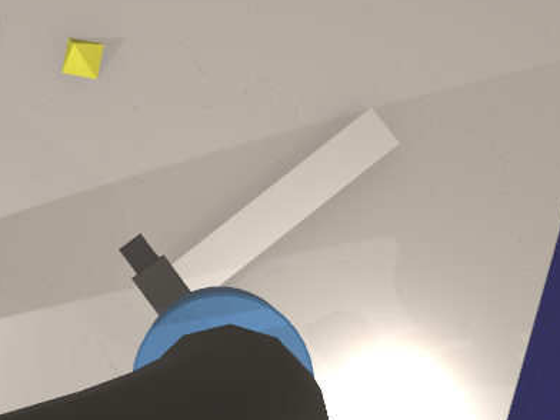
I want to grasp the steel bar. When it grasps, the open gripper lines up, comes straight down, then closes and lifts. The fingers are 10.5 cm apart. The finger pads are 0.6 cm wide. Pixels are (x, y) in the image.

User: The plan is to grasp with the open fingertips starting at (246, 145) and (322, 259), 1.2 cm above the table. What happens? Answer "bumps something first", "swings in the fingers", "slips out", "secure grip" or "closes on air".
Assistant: secure grip
